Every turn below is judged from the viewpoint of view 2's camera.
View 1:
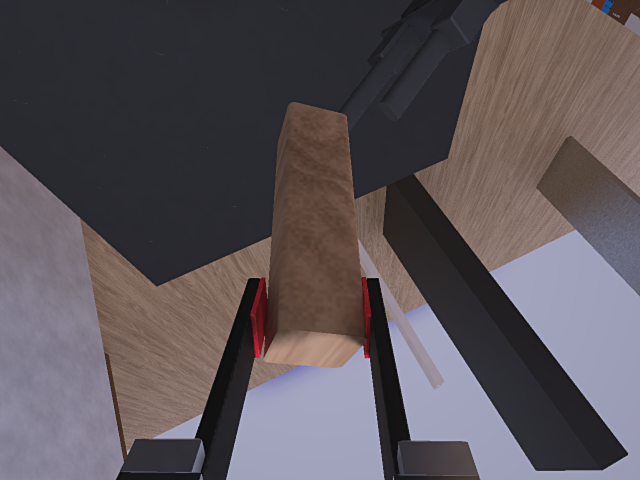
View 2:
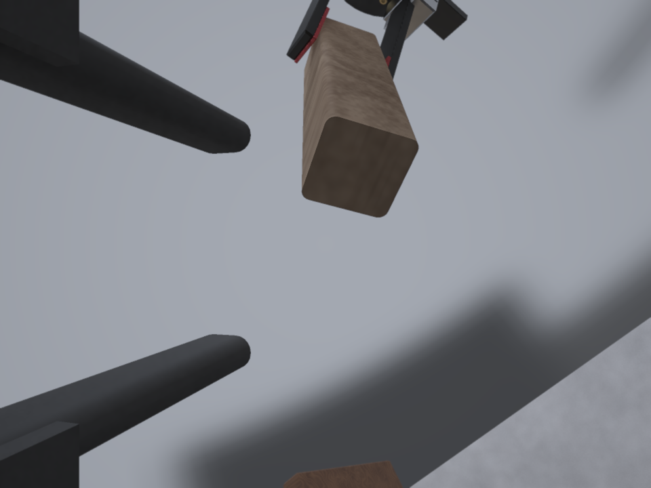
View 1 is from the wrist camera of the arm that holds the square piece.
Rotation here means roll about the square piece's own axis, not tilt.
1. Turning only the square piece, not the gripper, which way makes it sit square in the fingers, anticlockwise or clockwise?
clockwise

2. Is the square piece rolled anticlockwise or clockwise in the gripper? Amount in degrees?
anticlockwise, 18.0 degrees
